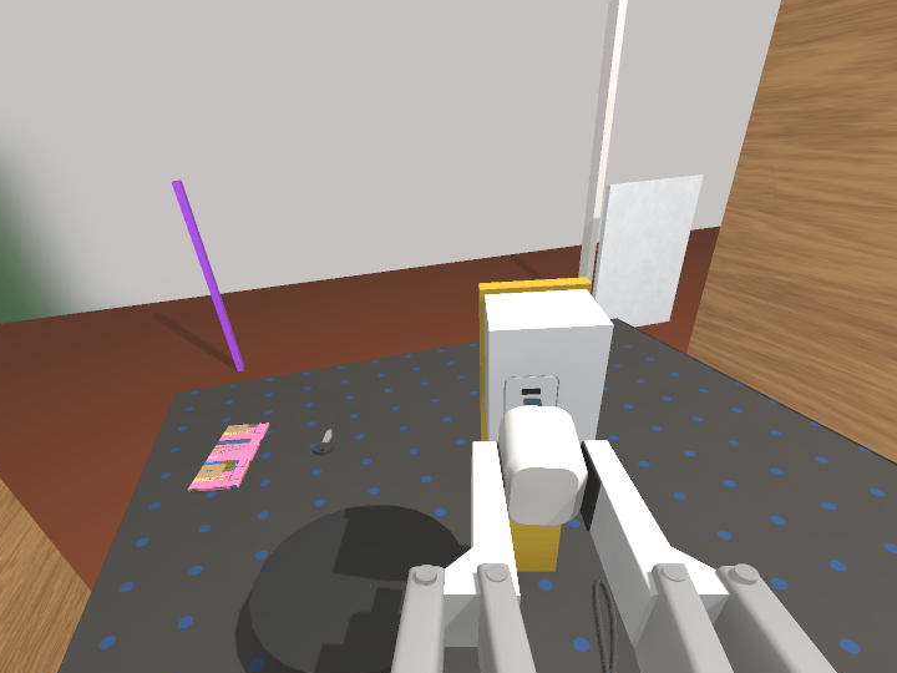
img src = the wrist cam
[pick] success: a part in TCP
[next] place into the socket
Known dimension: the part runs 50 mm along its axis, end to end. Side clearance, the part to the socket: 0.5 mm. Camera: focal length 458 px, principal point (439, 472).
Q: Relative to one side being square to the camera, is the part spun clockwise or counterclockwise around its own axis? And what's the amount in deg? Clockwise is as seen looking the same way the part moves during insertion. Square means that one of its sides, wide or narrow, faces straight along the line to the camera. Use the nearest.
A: 13° clockwise
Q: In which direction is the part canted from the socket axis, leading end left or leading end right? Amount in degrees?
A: 2° right
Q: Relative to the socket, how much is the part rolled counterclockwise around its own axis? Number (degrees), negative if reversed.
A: -3
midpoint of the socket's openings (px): (530, 406)
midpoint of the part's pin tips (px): (530, 414)
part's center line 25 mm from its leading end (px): (535, 450)
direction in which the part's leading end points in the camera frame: [0.08, -0.60, 0.80]
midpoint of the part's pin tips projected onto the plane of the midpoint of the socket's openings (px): (528, 405)
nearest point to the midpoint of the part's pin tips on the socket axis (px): (532, 415)
